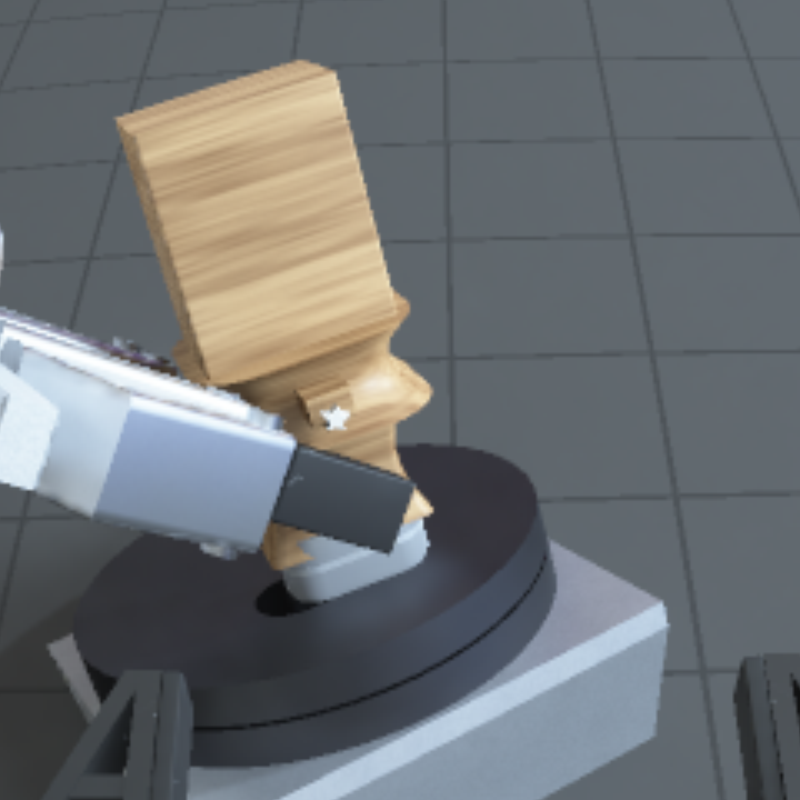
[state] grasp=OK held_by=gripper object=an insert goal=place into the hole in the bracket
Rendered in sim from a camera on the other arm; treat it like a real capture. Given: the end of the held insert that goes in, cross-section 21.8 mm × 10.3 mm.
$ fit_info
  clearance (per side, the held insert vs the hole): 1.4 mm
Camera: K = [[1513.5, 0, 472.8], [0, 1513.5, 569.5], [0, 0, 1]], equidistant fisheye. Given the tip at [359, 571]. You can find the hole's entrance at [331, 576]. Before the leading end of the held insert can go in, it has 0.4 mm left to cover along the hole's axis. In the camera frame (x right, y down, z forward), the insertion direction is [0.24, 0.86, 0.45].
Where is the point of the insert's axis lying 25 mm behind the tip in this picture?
[314, 418]
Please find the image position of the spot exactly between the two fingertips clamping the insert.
[354, 492]
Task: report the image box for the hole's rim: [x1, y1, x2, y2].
[255, 539, 407, 616]
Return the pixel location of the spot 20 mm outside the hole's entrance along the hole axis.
[292, 455]
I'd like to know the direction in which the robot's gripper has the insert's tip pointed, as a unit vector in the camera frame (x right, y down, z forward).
[0.22, 0.85, 0.48]
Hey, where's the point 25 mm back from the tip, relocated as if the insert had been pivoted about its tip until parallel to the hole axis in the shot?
[311, 417]
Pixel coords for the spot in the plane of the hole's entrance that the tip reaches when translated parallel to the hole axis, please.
[360, 573]
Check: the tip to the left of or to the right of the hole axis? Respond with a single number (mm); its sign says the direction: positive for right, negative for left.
4.2
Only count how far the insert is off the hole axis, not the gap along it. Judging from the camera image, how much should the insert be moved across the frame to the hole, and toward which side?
4.2 mm toward the left
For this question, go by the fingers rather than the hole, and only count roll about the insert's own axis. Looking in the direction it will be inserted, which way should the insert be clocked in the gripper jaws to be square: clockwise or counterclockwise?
Counterclockwise
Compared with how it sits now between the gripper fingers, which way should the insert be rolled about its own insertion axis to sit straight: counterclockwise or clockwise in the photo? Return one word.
counterclockwise
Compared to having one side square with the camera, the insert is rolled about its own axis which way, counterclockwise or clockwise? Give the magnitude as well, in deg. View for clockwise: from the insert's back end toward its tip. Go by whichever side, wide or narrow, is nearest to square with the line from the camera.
Counterclockwise, 8°
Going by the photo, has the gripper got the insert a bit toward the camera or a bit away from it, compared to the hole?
A bit toward the camera, 1.9 mm.
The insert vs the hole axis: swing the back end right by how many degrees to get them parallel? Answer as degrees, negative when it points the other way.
-1
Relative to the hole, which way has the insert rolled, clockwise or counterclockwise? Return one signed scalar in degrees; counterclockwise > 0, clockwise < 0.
-10
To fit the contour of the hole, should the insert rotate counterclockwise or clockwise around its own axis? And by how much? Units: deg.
Counterclockwise, 10°
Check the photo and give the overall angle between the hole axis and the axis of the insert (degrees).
2°
